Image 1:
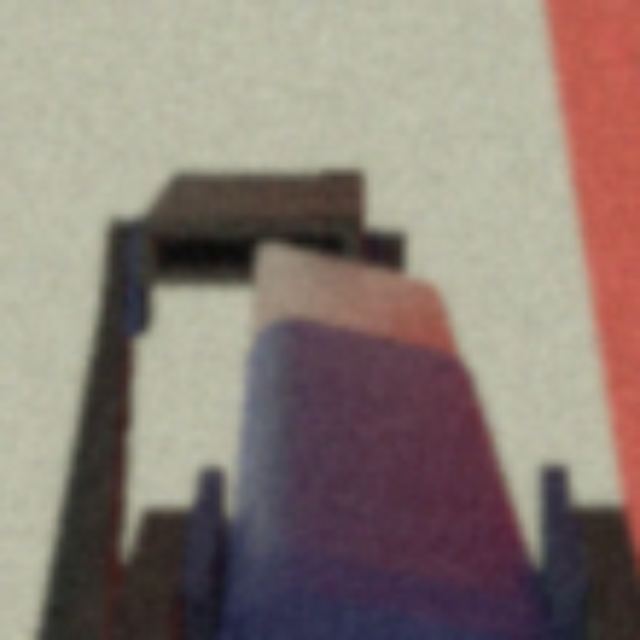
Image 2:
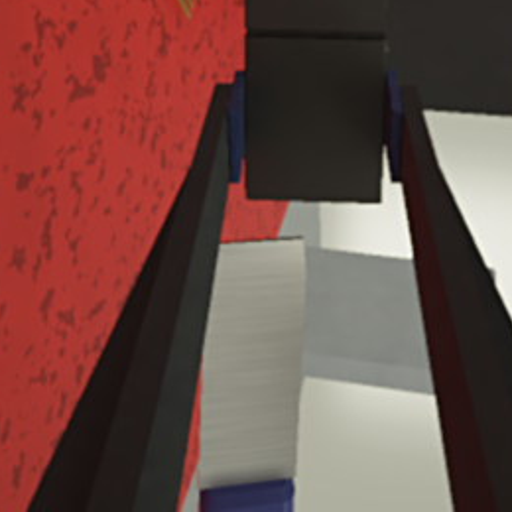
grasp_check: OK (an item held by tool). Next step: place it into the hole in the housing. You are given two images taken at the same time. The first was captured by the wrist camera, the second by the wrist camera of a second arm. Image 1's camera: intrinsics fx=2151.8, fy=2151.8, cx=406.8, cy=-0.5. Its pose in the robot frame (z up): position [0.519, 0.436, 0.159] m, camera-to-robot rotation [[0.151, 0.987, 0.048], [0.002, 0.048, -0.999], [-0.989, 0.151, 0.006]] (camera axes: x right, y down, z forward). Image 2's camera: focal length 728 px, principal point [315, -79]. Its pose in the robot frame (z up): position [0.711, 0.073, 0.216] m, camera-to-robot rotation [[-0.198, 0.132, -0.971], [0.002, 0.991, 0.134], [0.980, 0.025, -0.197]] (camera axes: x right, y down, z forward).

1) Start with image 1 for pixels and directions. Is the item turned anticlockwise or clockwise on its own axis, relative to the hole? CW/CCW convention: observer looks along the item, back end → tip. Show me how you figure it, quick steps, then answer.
Across its tip, its midline runs from [265, 247] to [427, 285]
Matched to the hole, that would run from [263, 267] to [429, 265]
So it's rolled about 14° clockwise
Answer: Clockwise
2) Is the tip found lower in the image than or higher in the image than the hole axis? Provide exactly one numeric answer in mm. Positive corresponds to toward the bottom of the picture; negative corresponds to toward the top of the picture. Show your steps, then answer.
Tip at [346, 266], hole at [250, 253]
Gap along the axis ≈ 12.1 mm
Pushed straight in, it lands at [348, 250]
Its miss has a component of 2.2 px toward the top of the picture
Scale that way ≈ 7.54 px/mm
Offset = 2.2 / 7.54 = 0.3 mm
Answer: -0.3
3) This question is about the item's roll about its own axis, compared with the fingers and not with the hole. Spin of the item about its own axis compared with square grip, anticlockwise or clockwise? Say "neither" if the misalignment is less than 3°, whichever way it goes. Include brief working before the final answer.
Across its tip, its midline runs from [265, 247] to [427, 285]
Square in the fingers, that would run from [263, 267] to [429, 265]
So it's rolled about 14° clockwise
Answer: Clockwise
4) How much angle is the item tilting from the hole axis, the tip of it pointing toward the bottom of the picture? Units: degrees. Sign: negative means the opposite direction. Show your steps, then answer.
Tip at [346, 266]
50 mm back along its center line: [357, 360]
If it were straight, that would be at [339, 349]
The difference has a component of 11.0 px toward the bottom of the picture
At about 9.63 px/mm, that's 11.0 / 9.63 = 1.1 mm
Its back end leans asin(1.1 / 50) = 1° that way, so its tip points toward the top of the picture
Answer: -1
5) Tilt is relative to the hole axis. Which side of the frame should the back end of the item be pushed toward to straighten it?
Left
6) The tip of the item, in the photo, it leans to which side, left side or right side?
left
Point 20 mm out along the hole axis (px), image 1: [240, 280]
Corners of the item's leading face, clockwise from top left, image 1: [266, 243], [428, 280], [426, 289], [264, 252]
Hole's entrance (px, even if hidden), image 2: [314, 192]
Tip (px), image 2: [256, 240]
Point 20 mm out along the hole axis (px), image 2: [313, 276]
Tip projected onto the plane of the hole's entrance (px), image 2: [256, 190]
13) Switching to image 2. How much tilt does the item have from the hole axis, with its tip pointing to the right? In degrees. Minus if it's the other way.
2
